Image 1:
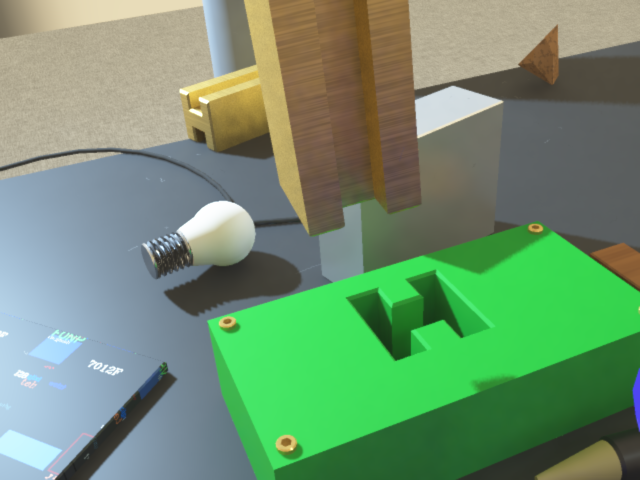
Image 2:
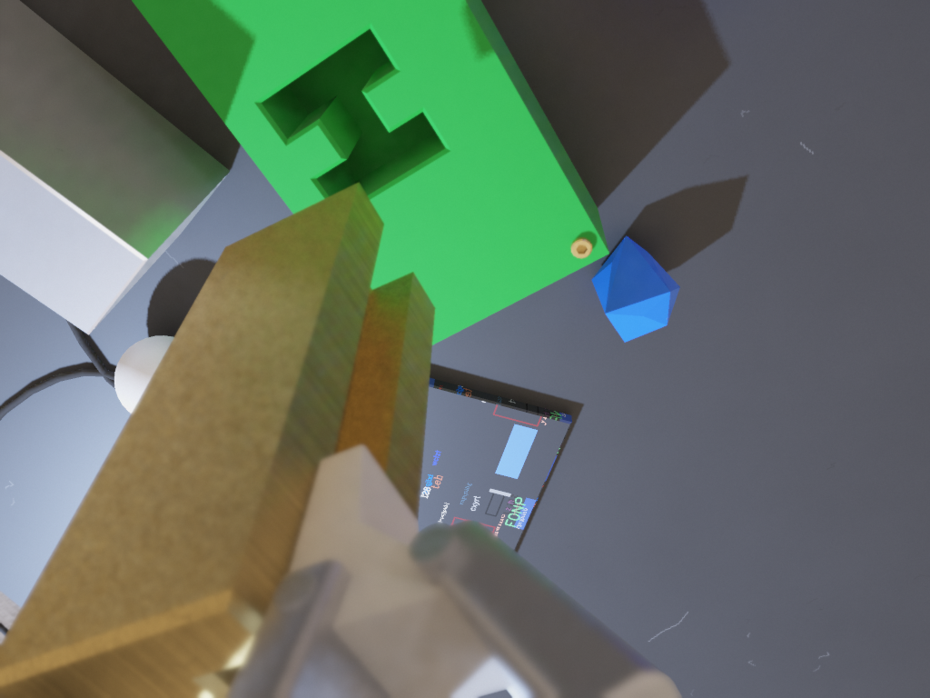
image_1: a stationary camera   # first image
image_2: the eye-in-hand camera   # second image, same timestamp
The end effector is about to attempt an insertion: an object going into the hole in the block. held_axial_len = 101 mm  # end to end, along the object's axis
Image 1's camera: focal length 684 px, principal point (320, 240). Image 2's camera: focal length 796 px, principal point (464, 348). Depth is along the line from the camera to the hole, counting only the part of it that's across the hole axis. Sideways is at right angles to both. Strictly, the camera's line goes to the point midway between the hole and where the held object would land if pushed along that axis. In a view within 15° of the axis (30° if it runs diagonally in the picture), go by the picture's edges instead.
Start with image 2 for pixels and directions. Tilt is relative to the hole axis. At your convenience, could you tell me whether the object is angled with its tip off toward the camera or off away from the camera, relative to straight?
Toward
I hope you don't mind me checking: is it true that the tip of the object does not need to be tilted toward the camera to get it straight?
Yes
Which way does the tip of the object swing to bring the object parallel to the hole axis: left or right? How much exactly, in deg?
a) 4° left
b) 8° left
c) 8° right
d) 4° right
d
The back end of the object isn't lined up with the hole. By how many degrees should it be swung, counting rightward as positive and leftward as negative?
-4°
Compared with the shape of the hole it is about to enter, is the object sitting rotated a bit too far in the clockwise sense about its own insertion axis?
Yes
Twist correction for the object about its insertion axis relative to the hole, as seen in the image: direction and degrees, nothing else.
counterclockwise 5°
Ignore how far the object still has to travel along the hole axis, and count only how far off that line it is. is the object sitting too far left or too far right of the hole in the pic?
too far right
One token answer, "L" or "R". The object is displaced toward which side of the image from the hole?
R
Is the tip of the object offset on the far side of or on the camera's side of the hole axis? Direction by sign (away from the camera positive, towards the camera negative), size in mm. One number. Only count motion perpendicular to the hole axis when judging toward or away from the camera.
17.1
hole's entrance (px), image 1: (417, 311)
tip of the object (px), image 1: (347, 197)
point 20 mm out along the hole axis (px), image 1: (417, 259)
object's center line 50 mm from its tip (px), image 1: (324, 26)
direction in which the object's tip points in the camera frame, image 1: [0.14, 0.82, 0.55]
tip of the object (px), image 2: (333, 275)
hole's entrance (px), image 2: (353, 126)
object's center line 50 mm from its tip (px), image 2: (288, 425)
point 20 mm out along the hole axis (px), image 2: (338, 151)
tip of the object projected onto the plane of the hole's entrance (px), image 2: (364, 205)
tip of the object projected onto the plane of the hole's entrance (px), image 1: (353, 311)
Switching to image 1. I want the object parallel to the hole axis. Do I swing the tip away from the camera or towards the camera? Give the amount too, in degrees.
towards, 2°
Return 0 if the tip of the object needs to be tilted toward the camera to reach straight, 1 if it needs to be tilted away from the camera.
0
